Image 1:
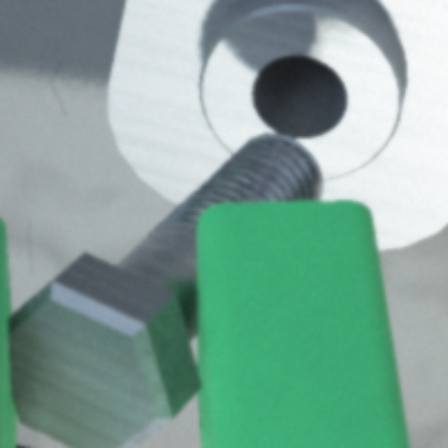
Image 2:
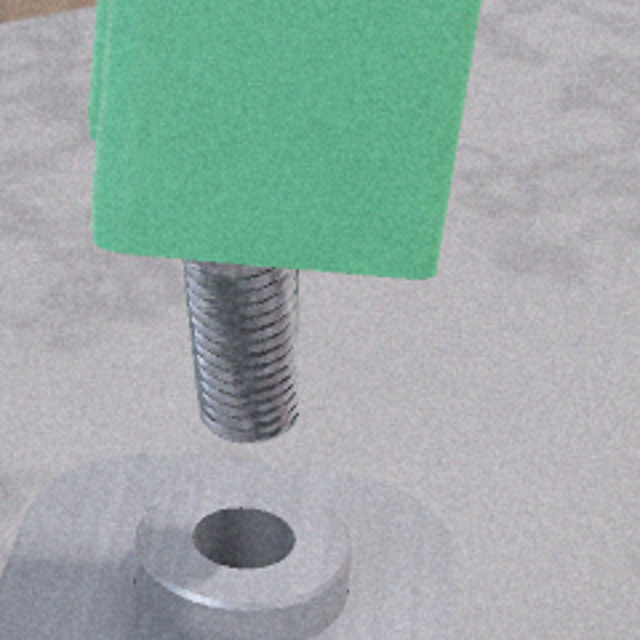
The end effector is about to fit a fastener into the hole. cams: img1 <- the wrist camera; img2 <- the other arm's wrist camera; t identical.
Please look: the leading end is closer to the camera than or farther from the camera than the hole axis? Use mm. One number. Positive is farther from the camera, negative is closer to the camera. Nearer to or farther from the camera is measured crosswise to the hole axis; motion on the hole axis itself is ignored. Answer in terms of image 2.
0.0

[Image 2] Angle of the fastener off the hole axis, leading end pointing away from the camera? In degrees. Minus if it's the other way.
16.6

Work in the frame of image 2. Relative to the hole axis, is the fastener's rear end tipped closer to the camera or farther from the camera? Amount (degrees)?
closer, 16.6 deg

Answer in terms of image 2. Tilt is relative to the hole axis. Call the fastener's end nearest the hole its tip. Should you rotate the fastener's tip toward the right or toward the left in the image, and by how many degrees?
Toward the left, 5.0°

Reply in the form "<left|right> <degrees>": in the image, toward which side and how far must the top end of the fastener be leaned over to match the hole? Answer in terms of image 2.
right 5.0

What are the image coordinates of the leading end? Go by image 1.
(280, 176)

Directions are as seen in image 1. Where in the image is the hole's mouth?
(299, 97)

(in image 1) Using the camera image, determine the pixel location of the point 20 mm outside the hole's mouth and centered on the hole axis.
(267, 230)

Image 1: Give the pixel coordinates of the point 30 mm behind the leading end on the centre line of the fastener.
(112, 344)

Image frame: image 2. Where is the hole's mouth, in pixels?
(244, 537)

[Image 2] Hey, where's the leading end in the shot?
(251, 406)

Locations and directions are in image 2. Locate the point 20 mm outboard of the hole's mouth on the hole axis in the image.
(256, 317)

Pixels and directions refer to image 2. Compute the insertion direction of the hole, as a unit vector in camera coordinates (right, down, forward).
[-0.04, 0.81, 0.59]

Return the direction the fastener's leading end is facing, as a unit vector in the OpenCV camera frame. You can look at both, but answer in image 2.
[0.06, 0.61, 0.79]

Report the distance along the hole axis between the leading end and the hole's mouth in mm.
12.3 mm

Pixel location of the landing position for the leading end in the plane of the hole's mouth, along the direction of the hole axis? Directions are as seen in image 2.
(243, 537)

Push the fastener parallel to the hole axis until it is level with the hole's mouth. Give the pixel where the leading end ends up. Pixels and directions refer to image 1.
(299, 97)
